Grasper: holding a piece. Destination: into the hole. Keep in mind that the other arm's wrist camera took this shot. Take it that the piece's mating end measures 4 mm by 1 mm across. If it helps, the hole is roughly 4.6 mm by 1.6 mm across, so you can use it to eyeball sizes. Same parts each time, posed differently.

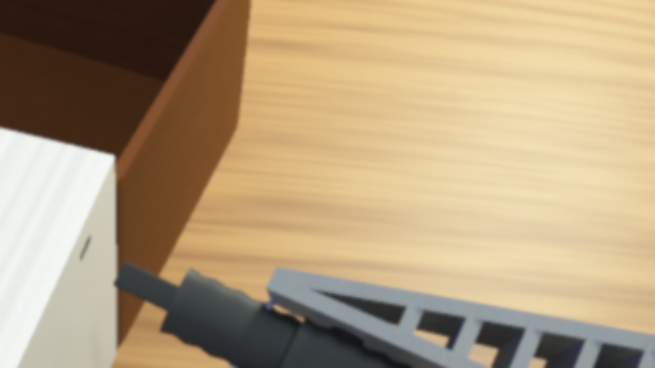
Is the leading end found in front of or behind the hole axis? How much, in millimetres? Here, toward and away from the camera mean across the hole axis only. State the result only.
behind, 0.7 mm
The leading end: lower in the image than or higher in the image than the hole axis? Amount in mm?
lower, 2.2 mm

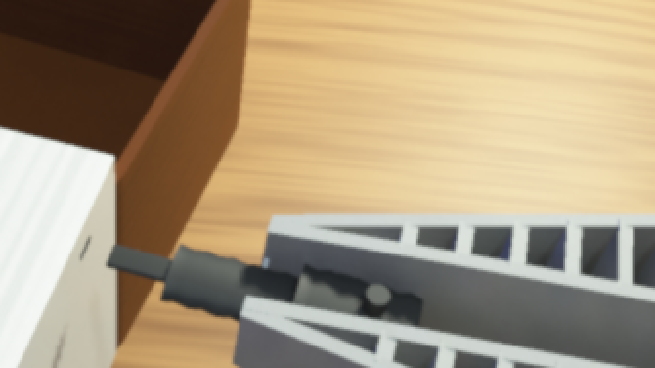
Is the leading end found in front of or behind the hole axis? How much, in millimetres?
0.0 mm
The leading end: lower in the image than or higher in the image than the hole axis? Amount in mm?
0.0 mm

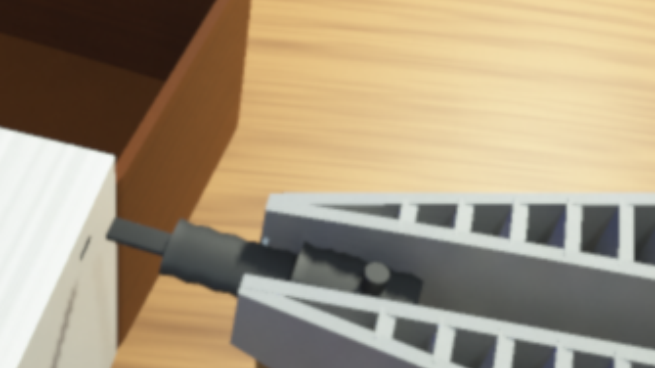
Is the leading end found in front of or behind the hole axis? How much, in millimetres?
in front, 0.4 mm
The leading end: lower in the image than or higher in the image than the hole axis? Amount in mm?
higher, 3.8 mm
